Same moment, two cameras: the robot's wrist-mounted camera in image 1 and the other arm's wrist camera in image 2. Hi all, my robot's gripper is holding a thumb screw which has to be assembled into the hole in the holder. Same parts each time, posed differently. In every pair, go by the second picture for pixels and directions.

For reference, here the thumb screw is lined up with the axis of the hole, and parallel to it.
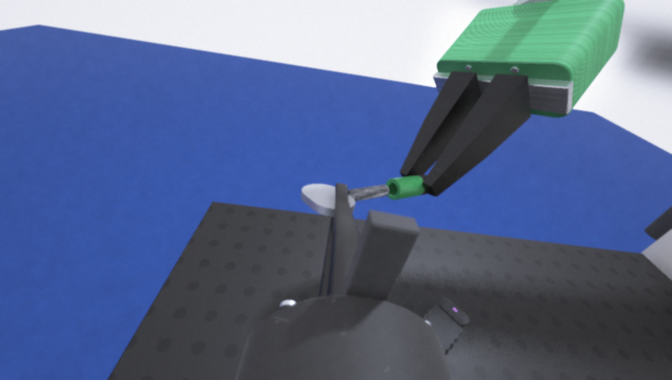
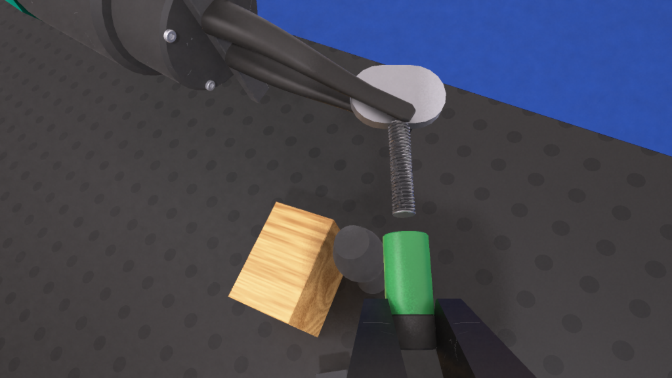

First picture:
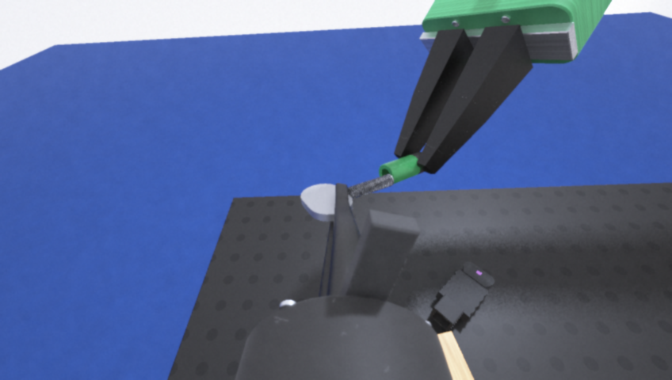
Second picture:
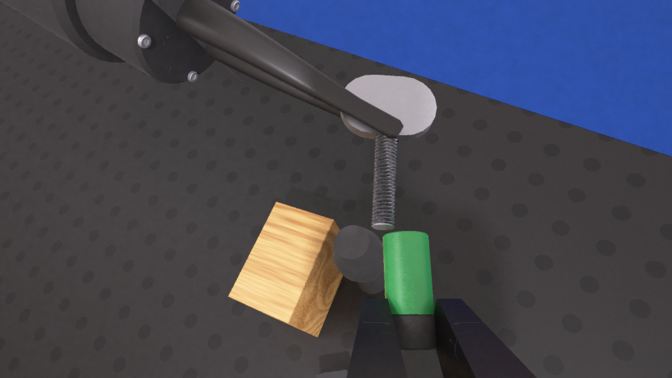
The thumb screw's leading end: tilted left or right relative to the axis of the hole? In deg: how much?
4 degrees left

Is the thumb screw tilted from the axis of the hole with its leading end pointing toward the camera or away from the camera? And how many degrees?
1 degree toward

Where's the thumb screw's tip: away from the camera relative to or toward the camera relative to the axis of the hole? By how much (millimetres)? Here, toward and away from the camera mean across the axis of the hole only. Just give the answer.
1.3 mm toward
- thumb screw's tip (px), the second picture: (383, 227)

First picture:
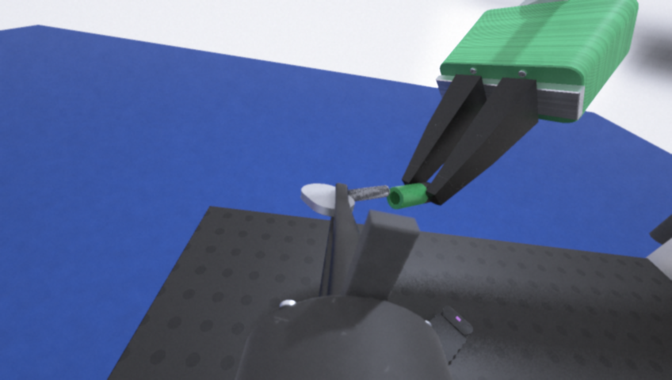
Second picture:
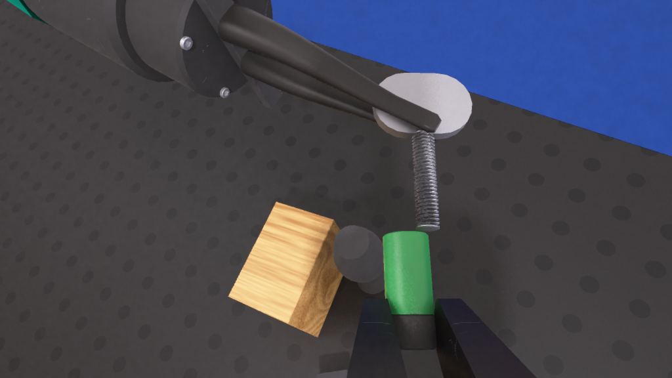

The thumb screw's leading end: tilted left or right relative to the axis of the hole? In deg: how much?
1 degree left

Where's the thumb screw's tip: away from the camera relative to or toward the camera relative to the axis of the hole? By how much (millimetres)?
0.9 mm toward
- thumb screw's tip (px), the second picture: (427, 228)
